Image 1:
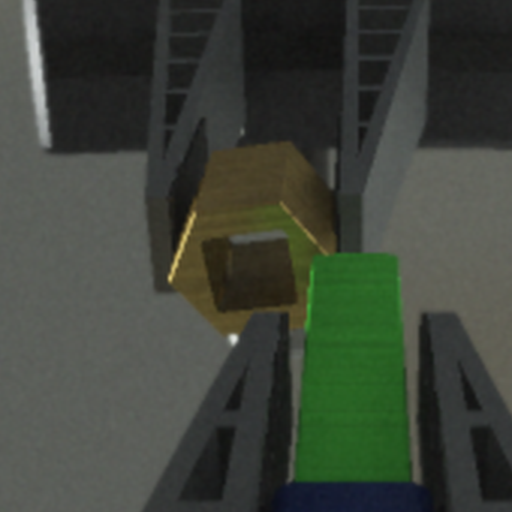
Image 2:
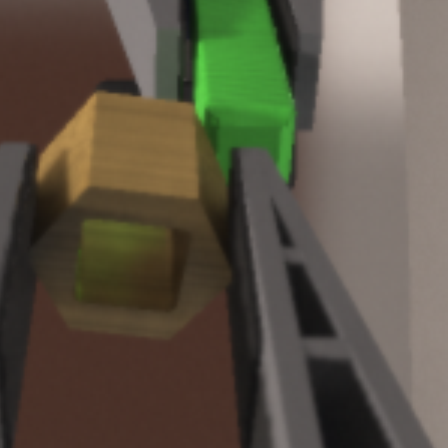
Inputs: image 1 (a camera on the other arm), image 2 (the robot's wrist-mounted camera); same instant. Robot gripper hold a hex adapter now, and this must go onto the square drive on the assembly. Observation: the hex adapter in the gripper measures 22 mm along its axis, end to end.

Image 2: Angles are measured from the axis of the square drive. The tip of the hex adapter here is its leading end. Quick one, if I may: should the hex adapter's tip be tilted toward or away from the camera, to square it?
Away

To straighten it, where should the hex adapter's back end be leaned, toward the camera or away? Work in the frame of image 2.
It should be leaned toward the camera.

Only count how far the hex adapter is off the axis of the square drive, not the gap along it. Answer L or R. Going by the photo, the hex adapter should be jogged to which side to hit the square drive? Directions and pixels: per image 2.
R

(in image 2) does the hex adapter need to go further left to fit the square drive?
no

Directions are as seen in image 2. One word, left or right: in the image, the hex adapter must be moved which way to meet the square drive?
right

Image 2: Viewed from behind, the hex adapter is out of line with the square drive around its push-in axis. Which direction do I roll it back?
Counterclockwise

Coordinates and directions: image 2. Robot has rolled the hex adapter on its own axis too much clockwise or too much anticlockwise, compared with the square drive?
clockwise

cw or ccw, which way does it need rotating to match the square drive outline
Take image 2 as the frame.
ccw
